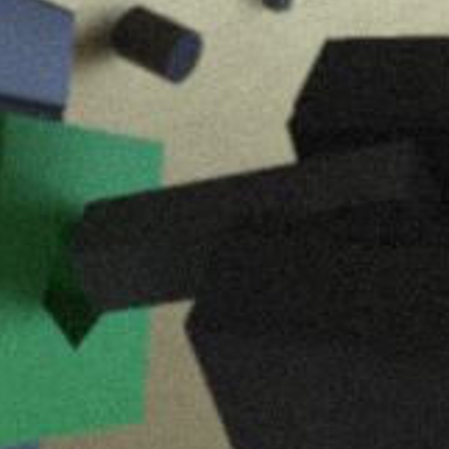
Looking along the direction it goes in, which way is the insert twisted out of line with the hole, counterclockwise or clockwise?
It's twisted 21° clockwise out of line.

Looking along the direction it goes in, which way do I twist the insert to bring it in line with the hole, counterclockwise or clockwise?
Twist it 21° counterclockwise.

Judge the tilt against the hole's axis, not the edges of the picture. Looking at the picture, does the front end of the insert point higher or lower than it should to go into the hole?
lower

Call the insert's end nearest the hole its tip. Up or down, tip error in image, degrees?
Down 13°

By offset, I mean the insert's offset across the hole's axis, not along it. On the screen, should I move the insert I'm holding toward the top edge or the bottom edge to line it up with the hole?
bottom

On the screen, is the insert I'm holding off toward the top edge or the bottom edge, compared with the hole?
top
